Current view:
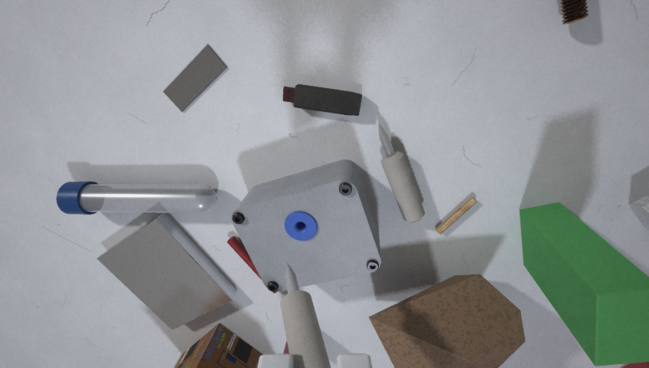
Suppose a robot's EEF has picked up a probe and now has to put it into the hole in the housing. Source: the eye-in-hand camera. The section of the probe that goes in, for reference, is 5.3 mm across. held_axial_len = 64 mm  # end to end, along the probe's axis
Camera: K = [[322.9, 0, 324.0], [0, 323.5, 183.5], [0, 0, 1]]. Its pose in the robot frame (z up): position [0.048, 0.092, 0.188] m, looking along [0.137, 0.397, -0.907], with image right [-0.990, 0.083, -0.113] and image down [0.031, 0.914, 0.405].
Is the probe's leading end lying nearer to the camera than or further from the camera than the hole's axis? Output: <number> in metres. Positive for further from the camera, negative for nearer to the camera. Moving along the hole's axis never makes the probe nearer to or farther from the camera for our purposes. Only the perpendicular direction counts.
0.003

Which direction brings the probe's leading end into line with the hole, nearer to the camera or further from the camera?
nearer

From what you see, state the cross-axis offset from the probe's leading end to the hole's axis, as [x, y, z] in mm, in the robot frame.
[-1.6, -2.2, 0.0]

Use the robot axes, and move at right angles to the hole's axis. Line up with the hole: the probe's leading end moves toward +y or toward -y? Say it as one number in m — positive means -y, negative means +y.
0.002

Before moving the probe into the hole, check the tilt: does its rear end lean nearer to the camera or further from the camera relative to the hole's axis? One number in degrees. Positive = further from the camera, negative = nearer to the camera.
5

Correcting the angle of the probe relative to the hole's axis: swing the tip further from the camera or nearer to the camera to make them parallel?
further

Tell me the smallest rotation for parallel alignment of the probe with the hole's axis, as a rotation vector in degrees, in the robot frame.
[14, 21, 0]

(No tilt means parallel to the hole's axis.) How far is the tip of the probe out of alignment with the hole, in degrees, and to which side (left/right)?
25 degrees, left

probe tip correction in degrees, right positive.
25

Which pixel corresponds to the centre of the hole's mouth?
(300, 227)

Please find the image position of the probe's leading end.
(287, 263)

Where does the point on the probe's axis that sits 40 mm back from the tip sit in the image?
(305, 341)

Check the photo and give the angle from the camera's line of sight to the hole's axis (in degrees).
33 degrees

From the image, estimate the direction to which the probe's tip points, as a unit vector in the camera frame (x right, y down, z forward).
[-0.27, -0.57, 0.78]

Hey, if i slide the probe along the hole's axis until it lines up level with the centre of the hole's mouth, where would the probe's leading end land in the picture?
(298, 230)
